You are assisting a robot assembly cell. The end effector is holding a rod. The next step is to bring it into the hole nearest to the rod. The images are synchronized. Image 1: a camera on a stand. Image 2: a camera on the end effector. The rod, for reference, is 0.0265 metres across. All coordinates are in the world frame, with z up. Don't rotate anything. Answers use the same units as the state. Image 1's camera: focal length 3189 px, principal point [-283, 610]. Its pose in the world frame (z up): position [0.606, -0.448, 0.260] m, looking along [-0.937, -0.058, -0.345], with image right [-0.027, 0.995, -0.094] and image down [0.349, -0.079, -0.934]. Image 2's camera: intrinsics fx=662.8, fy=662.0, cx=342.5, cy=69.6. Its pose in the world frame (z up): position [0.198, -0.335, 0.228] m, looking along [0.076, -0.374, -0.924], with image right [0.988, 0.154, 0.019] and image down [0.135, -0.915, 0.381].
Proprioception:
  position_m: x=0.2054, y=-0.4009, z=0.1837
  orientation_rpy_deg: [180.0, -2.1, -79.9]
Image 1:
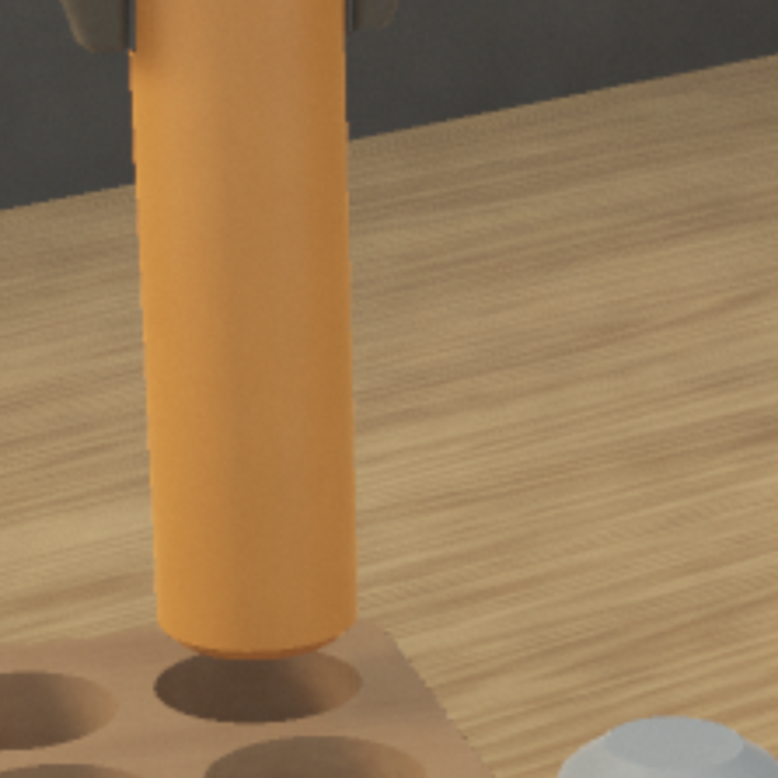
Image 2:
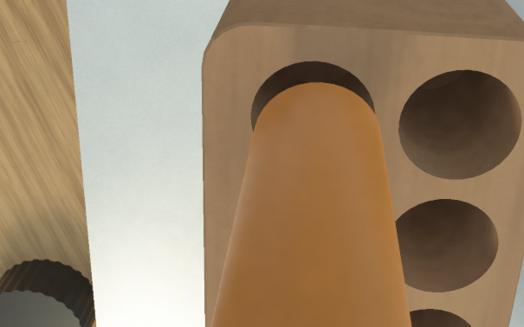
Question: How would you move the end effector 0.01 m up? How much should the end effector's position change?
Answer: x=0.0000, y=0.0000, z=0.0100

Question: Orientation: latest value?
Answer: [180.0, -2.1, -79.9]

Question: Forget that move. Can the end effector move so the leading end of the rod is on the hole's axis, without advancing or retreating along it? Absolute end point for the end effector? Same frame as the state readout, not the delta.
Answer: x=0.2043, y=-0.4012, z=0.1837
